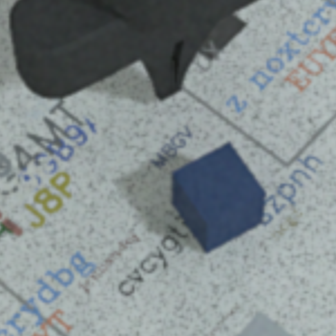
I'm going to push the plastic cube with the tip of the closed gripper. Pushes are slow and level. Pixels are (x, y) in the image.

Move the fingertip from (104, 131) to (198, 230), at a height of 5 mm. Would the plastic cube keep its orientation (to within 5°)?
No
